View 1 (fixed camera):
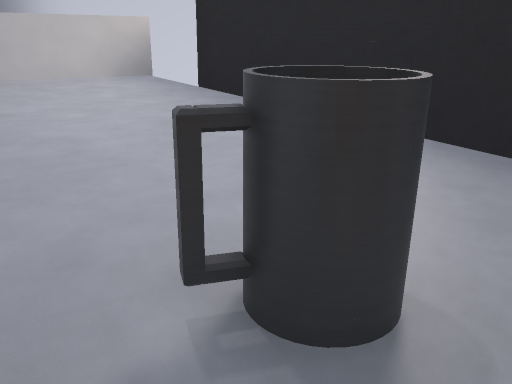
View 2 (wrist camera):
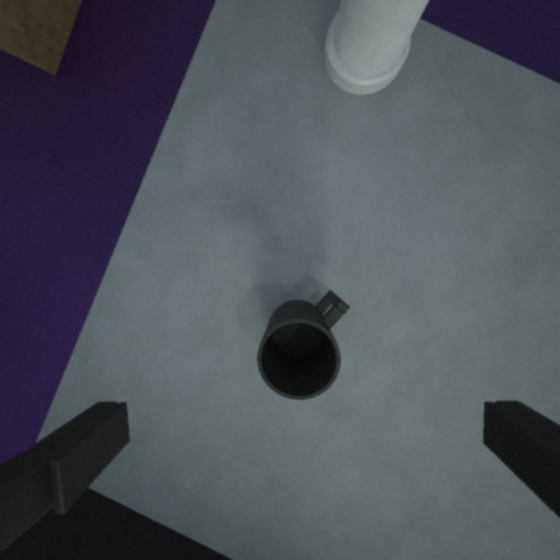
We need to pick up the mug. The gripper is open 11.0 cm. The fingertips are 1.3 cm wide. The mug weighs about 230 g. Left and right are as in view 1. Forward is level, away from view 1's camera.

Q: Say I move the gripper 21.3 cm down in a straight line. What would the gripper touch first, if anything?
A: Nothing
